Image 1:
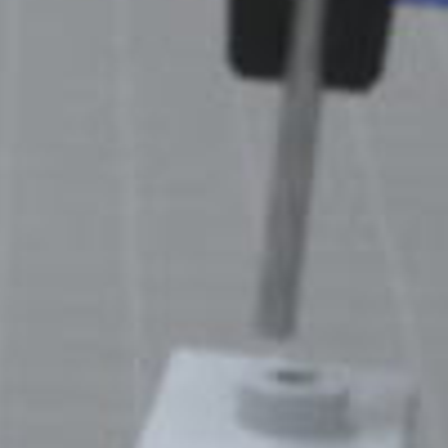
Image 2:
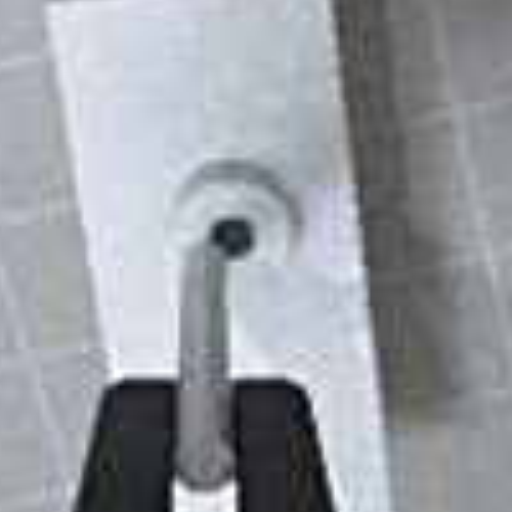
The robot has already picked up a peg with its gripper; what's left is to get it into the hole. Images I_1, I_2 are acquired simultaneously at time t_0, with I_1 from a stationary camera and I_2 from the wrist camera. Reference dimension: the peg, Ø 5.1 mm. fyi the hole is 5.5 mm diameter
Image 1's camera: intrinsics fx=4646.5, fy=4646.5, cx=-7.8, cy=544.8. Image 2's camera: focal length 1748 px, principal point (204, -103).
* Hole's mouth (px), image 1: (295, 377)
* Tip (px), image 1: (272, 339)
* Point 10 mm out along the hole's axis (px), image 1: (302, 298)
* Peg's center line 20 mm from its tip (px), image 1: (292, 177)
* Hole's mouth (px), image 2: (232, 238)
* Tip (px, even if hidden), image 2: (204, 258)
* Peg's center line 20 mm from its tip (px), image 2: (204, 336)
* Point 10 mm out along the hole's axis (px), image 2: (234, 283)
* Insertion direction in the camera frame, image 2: [0.00, -0.29, 0.96]
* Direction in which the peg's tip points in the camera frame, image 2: [0.00, -0.18, 0.98]
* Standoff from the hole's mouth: 4.5 mm
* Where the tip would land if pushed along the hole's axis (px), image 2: (204, 239)
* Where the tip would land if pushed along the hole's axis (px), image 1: (269, 373)
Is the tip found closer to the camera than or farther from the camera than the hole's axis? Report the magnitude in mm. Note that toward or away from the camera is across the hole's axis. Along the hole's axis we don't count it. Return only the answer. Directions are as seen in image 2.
0.1 mm farther
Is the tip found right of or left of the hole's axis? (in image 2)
Left
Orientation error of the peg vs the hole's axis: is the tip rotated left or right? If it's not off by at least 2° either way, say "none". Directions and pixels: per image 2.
none
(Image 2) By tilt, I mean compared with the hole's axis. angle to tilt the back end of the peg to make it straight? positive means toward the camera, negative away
-7°
